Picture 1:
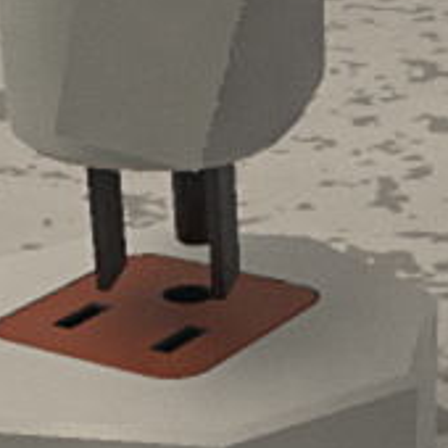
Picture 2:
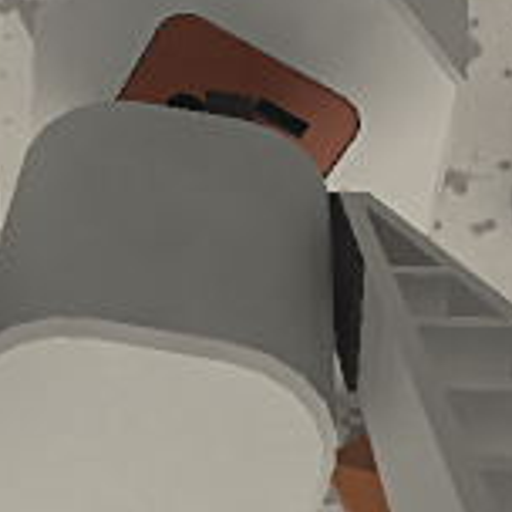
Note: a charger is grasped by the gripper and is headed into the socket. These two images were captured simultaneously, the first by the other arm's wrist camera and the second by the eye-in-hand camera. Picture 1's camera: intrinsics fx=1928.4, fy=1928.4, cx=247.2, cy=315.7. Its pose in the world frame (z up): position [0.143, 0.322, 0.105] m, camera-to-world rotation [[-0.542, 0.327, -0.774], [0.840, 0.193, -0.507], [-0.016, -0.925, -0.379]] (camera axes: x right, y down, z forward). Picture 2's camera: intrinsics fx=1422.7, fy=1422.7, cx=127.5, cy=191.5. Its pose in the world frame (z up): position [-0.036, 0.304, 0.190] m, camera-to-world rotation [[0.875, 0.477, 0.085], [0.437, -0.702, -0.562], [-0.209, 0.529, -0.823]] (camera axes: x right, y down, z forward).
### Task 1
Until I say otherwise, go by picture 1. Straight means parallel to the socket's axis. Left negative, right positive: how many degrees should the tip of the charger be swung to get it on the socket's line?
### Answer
-2°
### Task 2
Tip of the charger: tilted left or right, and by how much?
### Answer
Right by 2°
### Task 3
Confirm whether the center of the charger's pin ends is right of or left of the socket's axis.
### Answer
right
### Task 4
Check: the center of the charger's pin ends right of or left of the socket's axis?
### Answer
right
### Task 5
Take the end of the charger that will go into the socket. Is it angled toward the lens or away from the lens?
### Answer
Away from the lens
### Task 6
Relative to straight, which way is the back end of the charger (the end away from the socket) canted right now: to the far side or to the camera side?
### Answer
Camera side
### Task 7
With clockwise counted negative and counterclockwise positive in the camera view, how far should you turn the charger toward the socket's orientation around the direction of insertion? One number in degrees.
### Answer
-19°
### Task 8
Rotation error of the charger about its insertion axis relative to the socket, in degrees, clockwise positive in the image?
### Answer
-19
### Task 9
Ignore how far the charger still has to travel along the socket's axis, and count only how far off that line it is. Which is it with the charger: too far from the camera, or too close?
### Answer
Too far from the camera, 5 mm.
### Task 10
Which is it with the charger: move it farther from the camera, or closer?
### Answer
Move it closer to the camera, 5 mm.
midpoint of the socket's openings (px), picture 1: (157, 311)
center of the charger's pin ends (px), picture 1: (182, 262)
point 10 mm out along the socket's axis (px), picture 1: (154, 223)
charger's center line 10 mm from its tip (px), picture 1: (176, 179)
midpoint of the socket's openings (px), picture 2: (223, 134)
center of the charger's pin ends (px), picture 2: (182, 131)
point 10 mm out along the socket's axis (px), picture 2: (211, 173)
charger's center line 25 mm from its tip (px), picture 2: (167, 242)
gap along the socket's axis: 4 mm
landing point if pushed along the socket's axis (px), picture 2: (187, 117)
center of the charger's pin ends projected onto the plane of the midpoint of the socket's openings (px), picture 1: (183, 295)
